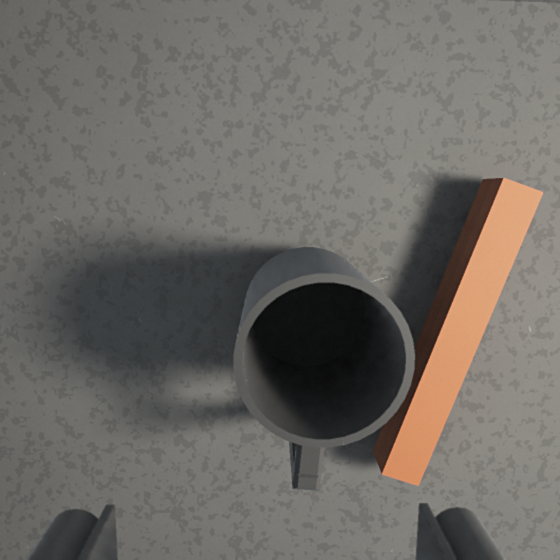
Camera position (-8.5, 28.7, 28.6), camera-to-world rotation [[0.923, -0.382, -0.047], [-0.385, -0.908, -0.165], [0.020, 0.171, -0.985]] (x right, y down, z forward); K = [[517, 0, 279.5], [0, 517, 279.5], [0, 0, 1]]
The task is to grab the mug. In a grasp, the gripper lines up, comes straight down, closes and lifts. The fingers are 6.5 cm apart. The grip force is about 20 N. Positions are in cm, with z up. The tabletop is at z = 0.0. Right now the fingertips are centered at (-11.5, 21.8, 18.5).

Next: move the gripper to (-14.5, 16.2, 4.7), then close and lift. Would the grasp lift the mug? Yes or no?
No
